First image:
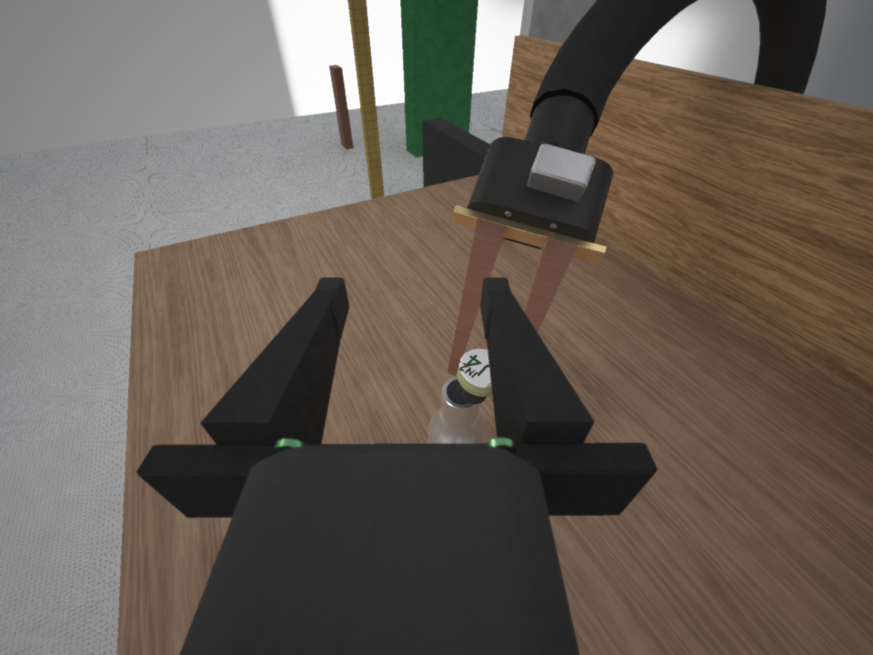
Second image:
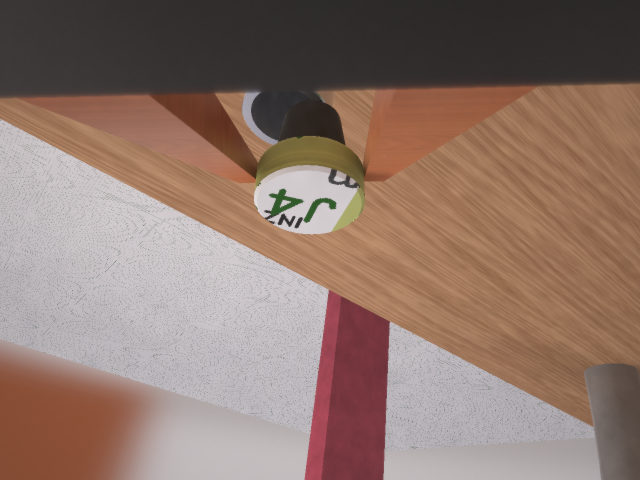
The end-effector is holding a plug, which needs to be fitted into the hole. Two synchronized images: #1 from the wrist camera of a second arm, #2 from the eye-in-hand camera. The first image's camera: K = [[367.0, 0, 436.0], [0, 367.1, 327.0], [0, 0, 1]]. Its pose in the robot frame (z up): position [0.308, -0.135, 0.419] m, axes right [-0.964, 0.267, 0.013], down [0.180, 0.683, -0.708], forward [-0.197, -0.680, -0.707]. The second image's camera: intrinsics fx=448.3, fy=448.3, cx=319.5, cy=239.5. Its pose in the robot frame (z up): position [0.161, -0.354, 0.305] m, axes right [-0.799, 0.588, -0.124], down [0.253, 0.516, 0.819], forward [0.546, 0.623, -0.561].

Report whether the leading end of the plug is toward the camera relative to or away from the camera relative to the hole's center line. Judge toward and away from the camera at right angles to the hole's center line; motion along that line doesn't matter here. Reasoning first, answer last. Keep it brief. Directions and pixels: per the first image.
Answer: The first image: leading end at [474, 393], hole at [461, 391]
The second image: leading end at [312, 122], hole at [285, 116]
Let g be the gap along the axis, d the offset away from the first image's camera, and s the offset to the right in the first image
s ≈ 9.4 mm
In the first image it looks -0.1 mm out along the axis: 0.58 g + 0.81 d - 0.02 s = -0.1
In the second image it looks -0.5 mm out along the axis: 0.67 g - 0.67 d - 0.33 s = -0.5
Solving: g = 2.3 mm, d = -1.6 mm
Answer: Toward

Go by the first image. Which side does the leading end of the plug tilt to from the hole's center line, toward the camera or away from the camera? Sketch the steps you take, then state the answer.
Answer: Leading end at [474, 393]
30 mm back along its center line: [481, 370]
If it were straight, that would be at [477, 368]
The difference has a component of 1.7 px toward the camera
At about 1.12 px/mm, that's 1.7 / 1.12 = 1.5 mm
Its back end leans asin(1.5 / 30) = 3° that way, so its leading end points away from the camera
Answer: Away

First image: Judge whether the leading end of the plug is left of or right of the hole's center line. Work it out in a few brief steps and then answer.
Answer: Leading end at [474, 393], hole at [461, 391]
Gap along the axis ≈ 2.3 mm
Pushed straight in, it lands at [473, 394]
Its miss has a component of 12.5 px right
Scale that way ≈ 1.32 px/mm
Offset = 12.5 / 1.32 = 9.5 mm
Answer: Right

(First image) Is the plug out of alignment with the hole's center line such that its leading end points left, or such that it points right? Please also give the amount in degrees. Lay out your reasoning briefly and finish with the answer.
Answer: Leading end at [474, 393]
30 mm back along its center line: [481, 370]
If it were straight, that would be at [477, 368]
The difference has a component of 4.3 px right
At about 1.45 px/mm, that's 4.3 / 1.45 = 3.0 mm
Its back end leans asin(3.0 / 30) = 6° that way, so its leading end points left
Answer: Left, 6°
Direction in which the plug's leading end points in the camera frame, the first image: [-0.10, 0.66, 0.75]
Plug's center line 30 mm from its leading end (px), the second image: [309, 193]
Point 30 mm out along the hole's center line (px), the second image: [268, 182]
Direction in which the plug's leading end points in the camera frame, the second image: [0.02, -0.84, 0.54]
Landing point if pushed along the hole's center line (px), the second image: [313, 118]

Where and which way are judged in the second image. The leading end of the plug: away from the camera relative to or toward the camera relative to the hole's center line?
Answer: Toward

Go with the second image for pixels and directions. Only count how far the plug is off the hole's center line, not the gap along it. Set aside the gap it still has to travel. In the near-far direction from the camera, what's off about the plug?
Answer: It's too near the camera.
